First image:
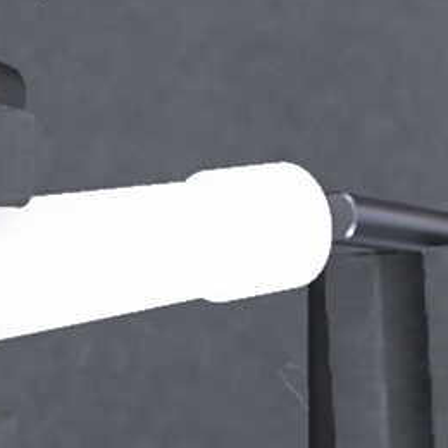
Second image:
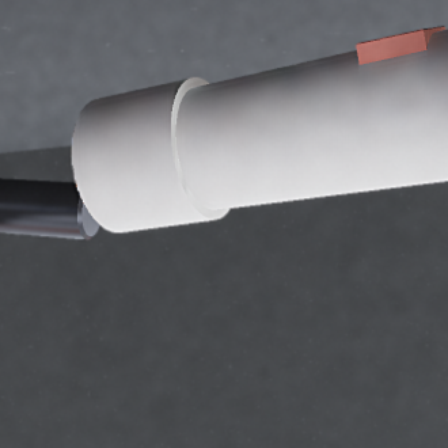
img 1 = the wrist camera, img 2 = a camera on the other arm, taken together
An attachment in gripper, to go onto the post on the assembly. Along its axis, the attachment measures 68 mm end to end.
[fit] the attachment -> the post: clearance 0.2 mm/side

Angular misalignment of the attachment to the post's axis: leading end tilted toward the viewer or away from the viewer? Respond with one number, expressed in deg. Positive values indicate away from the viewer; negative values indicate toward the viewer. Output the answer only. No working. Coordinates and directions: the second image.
10
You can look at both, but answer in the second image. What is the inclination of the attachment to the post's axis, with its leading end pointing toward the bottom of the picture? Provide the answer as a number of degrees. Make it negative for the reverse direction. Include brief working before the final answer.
Leading end at [108, 165]
30 mm back along its center line: [427, 109]
If it were straight, that would be at [440, 182]
The difference has a component of 68.4 px toward the top of the picture
At about 12.44 px/mm, that's 68.4 / 12.44 = 5.5 mm
Its back end leans asin(5.5 / 30) = 11° that way, so its leading end points toward the bottom of the picture
So: 11
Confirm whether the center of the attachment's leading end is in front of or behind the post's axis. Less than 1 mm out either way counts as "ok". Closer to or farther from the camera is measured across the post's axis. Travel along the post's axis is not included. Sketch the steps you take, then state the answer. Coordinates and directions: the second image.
The second image: leading end at [108, 165], post at [92, 211]
The first image: leading end at [288, 225], post at [333, 217]
Let g be the gap along the axis, d the offset away from the second image's camera, and s the offset downward in the second image
s ≈ -4.4 mm
In the second image it looks 1.3 mm out along the axis: 0.92 g + 0.4 d + 0.01 s = 1.3
In the first image it looks 1.5 mm across the axis (down is positive): -0.98 d - 0.22 s = 1.5
Solving: g = 1.7 mm, d = -0.5 mm
So: ok
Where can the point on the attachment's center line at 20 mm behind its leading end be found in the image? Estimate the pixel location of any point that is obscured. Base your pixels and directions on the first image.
[133, 249]
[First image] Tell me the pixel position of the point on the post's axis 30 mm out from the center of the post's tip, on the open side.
[131, 185]
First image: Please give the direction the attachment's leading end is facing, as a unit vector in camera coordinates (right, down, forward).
[0.74, -0.19, 0.64]
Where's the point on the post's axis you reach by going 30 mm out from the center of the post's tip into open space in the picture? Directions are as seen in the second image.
[416, 233]
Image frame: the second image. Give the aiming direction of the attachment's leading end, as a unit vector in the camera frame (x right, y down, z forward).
[-0.85, 0.10, 0.52]
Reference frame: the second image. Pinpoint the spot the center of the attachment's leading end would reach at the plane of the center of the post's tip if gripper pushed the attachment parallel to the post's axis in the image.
[92, 164]
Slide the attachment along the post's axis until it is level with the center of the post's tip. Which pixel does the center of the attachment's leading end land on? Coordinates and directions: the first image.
[297, 226]
